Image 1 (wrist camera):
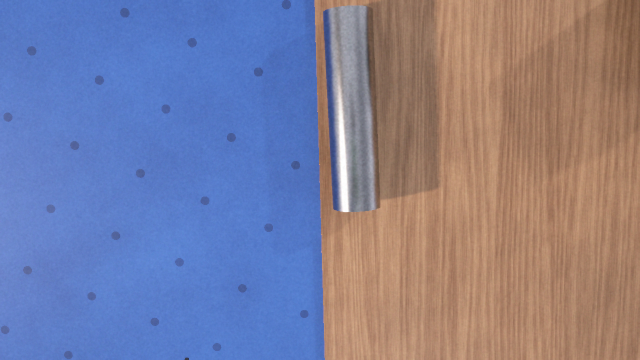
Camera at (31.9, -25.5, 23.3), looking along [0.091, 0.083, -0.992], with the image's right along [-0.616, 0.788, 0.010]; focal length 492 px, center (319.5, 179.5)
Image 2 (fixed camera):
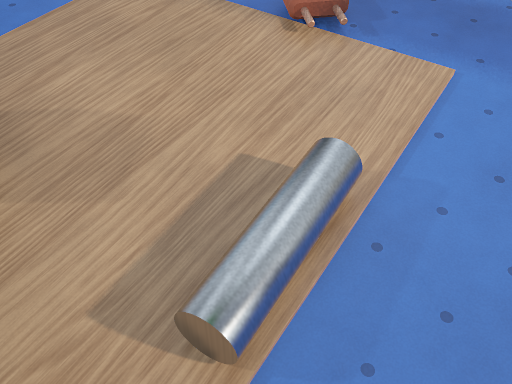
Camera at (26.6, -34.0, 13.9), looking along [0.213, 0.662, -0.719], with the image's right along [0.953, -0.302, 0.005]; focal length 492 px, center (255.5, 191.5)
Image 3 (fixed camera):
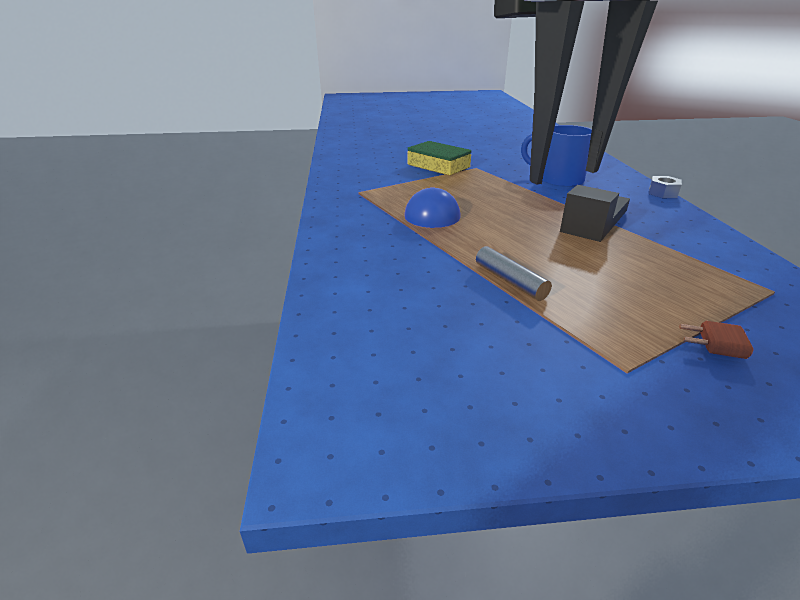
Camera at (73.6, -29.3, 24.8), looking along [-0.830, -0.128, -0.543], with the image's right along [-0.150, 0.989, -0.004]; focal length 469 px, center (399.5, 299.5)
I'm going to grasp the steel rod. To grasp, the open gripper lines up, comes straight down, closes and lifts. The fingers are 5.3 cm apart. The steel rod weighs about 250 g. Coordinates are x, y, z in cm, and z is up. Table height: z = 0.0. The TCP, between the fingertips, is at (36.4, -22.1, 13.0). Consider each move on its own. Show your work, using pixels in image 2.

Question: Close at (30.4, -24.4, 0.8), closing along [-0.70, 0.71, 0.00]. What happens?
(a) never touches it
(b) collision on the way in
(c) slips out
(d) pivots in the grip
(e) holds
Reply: Open fingertips: (208, 215) and (350, 275)
Their height above the table: 0.8 cm
Way in: clear.
The fingers overlap it by 1.4 cm from their tips.
Width at the pads: 2.1 cm
Once gripped, the pads press on it head-on.
Weight: about 250 g
Center of mass: (280, 235), 0.2 cm horizontally from the middle of where it's gripped
The pads can hold that.
Answer: e

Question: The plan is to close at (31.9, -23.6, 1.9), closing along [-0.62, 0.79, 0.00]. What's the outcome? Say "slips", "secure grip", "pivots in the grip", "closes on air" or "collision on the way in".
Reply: Open fingertips: (246, 164) and (383, 228)
Their height above the table: 1.9 cm
Way in: clear.
The fingers overlap it by 0.3 cm from their tips.
They meet a corner or a slope.
That's too steep for friction to hold.
Answer: slips

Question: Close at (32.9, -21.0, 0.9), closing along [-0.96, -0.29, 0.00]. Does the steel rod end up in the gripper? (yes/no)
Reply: Open fingertips: (253, 187) and (359, 135)
Their height above the table: 0.9 cm
Way in: clear.
The fingers overlap it by 1.2 cm from their tips.
They meet a corner or a slope.
That's too steep for friction to hold.
Answer: no
